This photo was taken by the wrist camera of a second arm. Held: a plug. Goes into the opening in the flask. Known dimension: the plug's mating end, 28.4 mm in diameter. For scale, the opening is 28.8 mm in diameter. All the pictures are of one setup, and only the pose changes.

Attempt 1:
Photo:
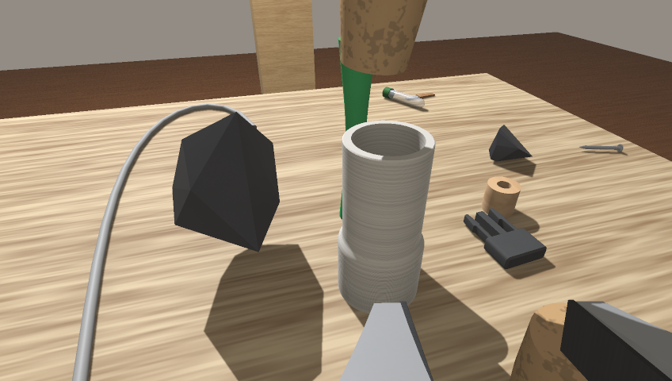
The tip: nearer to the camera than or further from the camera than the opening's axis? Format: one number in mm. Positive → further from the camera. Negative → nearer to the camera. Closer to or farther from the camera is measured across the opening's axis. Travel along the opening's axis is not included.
5.6
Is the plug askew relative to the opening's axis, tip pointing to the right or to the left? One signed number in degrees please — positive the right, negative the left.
-6.0
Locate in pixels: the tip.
[373, 63]
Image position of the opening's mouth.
[388, 138]

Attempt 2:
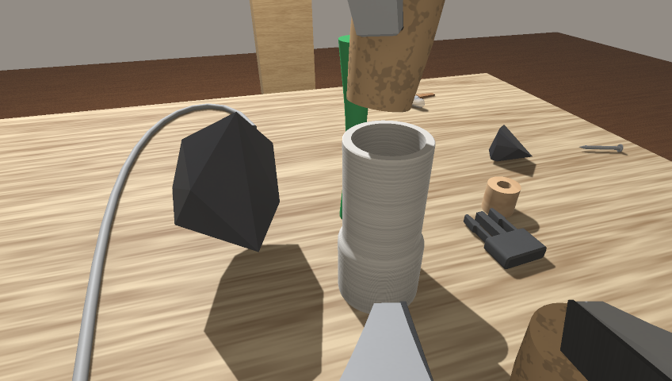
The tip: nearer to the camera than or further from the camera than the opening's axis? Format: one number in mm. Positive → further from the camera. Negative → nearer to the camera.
1.0
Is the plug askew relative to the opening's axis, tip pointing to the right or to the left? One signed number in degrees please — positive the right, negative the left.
-7.7
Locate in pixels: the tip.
[378, 102]
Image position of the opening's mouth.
[388, 138]

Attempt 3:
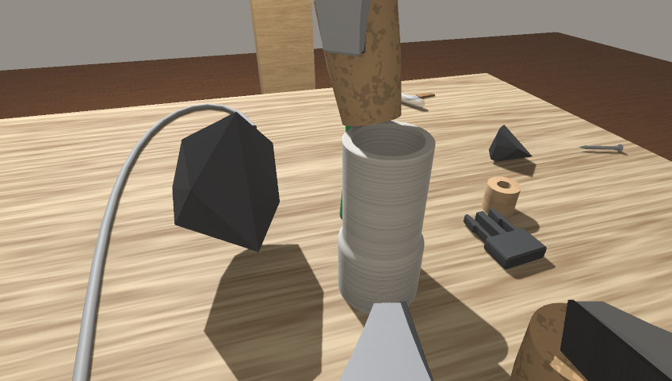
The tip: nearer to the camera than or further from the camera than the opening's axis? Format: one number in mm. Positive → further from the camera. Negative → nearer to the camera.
9.7
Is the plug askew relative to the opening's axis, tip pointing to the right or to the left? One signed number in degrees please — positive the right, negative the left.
10.7
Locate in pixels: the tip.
[371, 119]
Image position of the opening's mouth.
[388, 138]
